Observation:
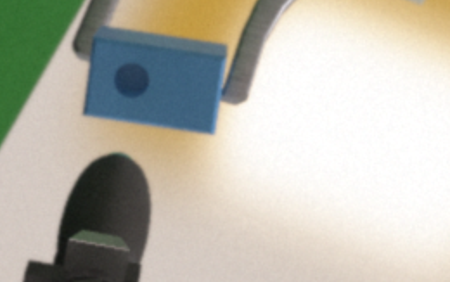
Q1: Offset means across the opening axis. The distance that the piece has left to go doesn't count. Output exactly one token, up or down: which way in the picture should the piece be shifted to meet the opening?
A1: up
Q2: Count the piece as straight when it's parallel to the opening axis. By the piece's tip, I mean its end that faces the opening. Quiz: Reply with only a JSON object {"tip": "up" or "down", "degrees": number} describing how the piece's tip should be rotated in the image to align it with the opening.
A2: {"tip": "down", "degrees": 10.1}
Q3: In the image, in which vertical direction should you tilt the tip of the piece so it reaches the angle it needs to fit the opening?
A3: Down
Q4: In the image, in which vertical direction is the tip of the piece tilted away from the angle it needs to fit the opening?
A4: Up
